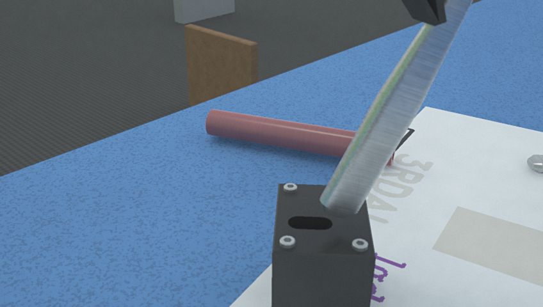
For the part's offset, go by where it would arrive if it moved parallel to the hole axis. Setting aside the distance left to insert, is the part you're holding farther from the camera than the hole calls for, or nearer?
Nearer
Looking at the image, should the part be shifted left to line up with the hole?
Yes
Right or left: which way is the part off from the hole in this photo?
It's off to the right.
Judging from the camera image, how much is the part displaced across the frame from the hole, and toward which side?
9.1 mm toward the right
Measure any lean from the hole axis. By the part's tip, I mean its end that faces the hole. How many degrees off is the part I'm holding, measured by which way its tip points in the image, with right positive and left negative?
-22.0°
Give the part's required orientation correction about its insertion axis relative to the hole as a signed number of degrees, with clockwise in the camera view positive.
13.6°
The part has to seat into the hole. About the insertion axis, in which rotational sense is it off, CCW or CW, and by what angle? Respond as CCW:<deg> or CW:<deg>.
CCW:13.6
